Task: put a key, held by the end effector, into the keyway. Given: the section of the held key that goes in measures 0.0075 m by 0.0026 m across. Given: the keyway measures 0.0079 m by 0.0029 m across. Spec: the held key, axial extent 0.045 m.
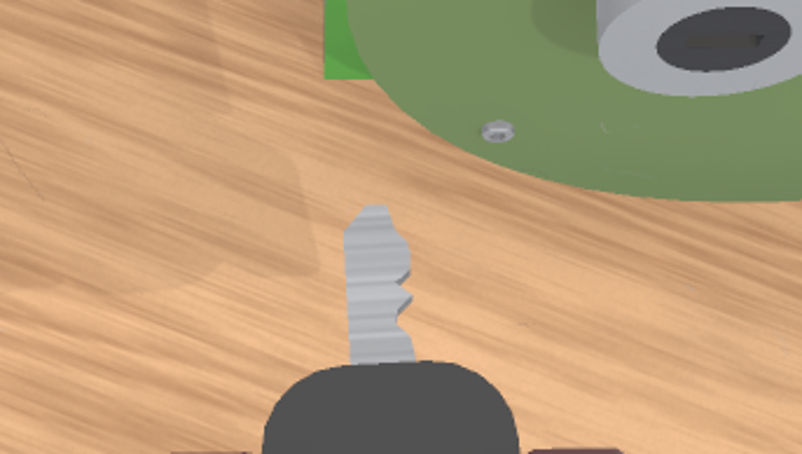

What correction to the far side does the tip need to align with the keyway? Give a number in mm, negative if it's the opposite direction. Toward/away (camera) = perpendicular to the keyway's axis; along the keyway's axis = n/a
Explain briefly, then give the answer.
Tip at (376, 209), keyway at (723, 40)
Gap along the axis ≈ 11.8 mm
Pushed straight in, it lands at (375, 110)
Its miss has a component of 46.9 px to the far side
Scale that way ≈ 4.29 px/mm
Offset = 46.9 / 4.29 = 10.9 mm
Answer: -10.9
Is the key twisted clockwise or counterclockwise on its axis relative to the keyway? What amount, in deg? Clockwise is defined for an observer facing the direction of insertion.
3° counterclockwise
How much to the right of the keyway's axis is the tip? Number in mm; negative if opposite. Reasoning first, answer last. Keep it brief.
Tip at (376, 209), keyway at (723, 40)
Gap along the axis ≈ 11.8 mm
Pushed straight in, it lands at (375, 110)
Its miss has a component of 349.8 px left
Scale that way ≈ 9.34 px/mm
Offset = 349.8 / 9.34 = 37.5 mm
Answer: -37.5
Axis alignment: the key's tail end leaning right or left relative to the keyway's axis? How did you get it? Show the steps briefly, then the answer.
Tip at (376, 209)
20 mm back along its center line: (386, 383)
If it were straight, that would be at (377, 383)
The difference has a component of 8.6 px right
At about 9.19 px/mm, that's 8.6 / 9.19 = 0.9 mm
Its tail end leans asin(0.9 / 20) = 3° that way, so its tip points left
Answer: Right
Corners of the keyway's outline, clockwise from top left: (689, 32), (765, 34), (756, 48), (681, 46)
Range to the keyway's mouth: 15.2 cm
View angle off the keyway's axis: 63°
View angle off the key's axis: 68°
